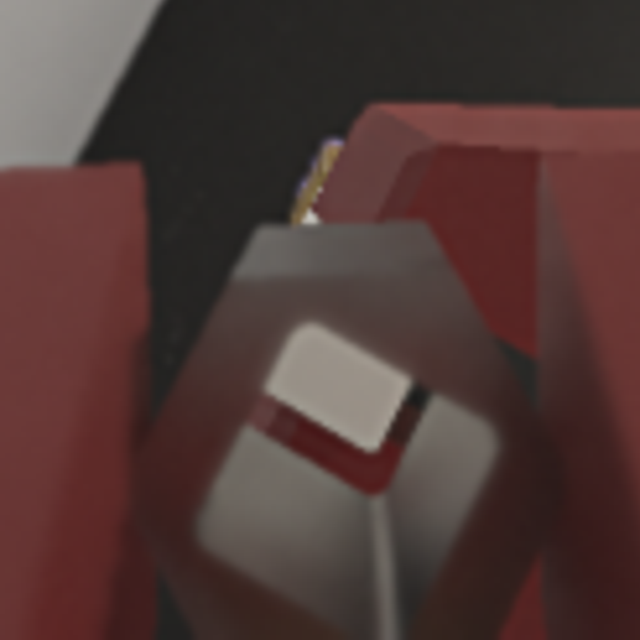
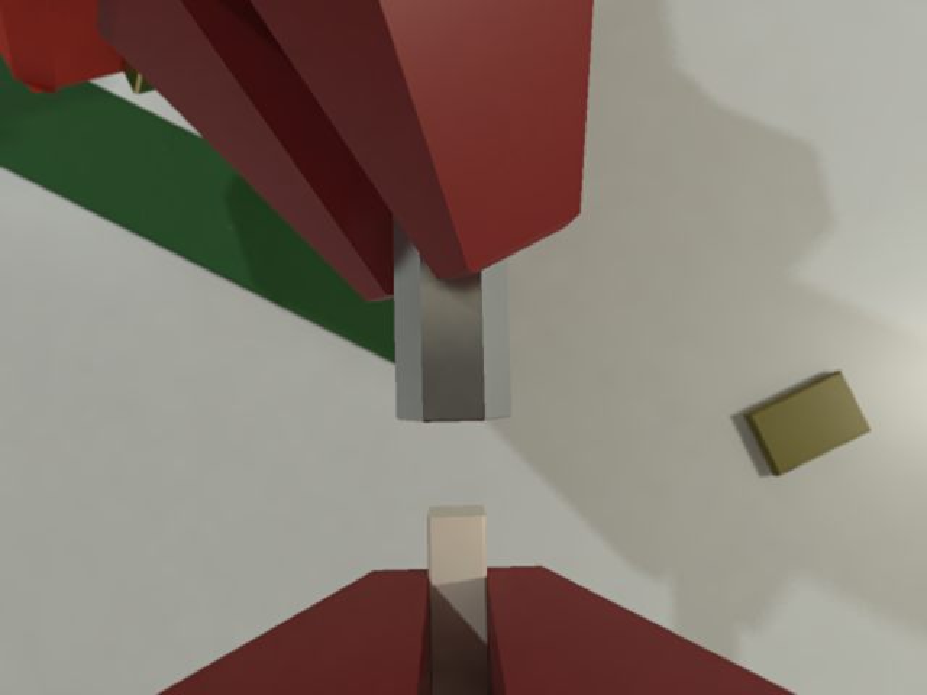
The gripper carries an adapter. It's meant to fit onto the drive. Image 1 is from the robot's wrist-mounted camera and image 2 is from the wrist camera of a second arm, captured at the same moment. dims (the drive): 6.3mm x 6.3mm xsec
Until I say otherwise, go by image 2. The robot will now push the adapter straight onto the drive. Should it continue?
Yes. It's lined up and straight, so push it straight on.
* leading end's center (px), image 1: [345, 376]
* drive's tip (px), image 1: [345, 347]
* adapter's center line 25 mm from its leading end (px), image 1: [347, 482]
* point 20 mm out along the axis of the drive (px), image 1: [347, 410]
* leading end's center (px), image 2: [454, 419]
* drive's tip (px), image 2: [456, 511]
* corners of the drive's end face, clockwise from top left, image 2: [429, 506], [483, 505], [485, 516], [426, 517]
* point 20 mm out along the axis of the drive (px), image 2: [452, 334]
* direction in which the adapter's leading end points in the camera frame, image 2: [0.02, 1.00, -0.05]
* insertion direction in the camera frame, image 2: [0.02, 1.00, -0.05]
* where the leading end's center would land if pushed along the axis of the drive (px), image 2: [456, 511]
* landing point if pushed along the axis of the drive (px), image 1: [344, 347]
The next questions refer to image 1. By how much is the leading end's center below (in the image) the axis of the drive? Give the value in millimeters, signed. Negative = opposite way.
0.0
